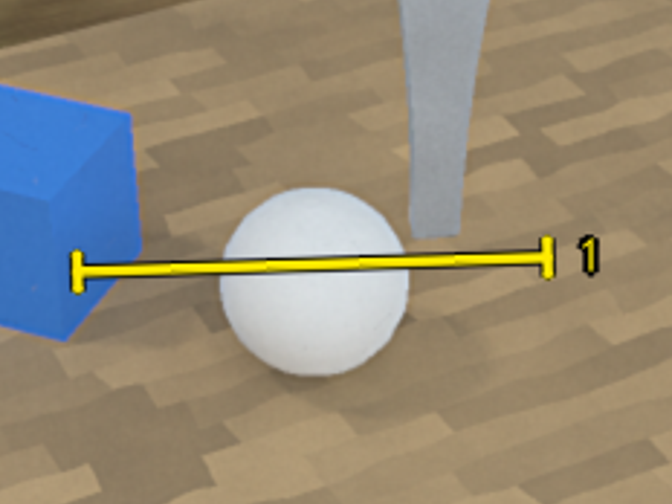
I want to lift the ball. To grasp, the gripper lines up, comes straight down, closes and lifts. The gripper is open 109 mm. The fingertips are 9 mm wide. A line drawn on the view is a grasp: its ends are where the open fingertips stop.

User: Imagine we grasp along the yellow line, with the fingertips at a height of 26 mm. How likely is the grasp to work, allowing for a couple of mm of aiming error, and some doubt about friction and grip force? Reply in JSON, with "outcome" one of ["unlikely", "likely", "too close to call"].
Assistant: {"outcome": "likely"}
